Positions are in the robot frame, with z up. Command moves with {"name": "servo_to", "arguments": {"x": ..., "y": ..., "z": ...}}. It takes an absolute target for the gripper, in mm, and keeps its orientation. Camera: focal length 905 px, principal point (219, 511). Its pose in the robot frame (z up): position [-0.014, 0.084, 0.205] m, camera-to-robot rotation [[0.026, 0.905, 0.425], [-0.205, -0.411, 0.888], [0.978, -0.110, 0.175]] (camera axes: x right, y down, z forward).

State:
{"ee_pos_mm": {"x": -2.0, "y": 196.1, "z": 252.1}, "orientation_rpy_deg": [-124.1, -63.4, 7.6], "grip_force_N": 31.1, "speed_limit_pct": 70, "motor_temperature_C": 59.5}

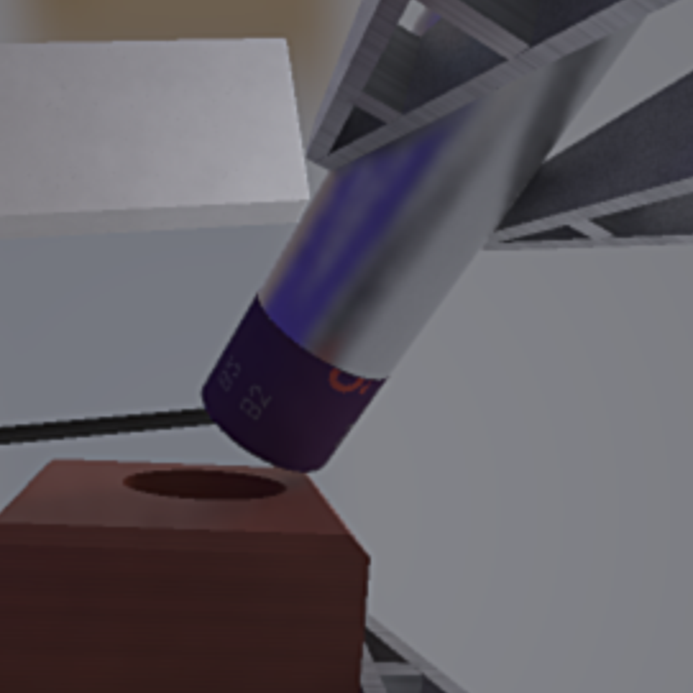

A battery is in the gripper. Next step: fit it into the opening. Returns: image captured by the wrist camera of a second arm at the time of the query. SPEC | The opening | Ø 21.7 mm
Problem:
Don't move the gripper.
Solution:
{"name": "servo_to", "arguments": {"x": -2.0, "y": 196.1, "z": 252.1}}
